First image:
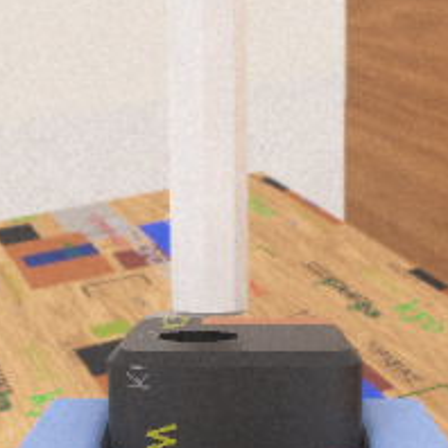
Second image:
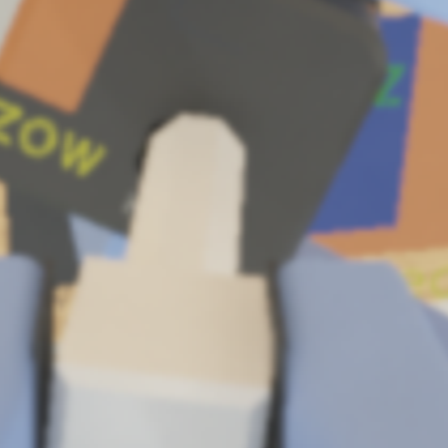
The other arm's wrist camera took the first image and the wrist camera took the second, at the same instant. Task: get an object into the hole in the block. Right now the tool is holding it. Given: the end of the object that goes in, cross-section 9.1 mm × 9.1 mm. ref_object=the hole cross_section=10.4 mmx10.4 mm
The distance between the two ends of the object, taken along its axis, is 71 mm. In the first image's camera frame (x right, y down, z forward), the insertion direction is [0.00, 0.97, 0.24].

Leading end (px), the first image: (209, 314)
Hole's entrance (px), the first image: (197, 336)
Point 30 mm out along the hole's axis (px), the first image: (195, 93)
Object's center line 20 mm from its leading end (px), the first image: (208, 153)
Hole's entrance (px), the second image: (189, 164)
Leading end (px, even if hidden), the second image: (196, 159)
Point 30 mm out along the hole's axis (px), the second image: (186, 269)
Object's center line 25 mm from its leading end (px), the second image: (184, 242)
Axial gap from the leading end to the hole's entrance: 2.9 mm
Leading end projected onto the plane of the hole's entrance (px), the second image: (196, 151)
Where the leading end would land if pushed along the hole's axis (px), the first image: (209, 336)
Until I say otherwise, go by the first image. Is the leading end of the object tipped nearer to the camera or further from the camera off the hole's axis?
Nearer
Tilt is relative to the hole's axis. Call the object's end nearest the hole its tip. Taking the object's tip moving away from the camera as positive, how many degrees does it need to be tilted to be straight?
2°
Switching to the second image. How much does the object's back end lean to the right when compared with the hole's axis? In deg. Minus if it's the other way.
-2
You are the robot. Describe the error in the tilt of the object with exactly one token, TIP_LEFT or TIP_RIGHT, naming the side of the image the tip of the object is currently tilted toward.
TIP_RIGHT
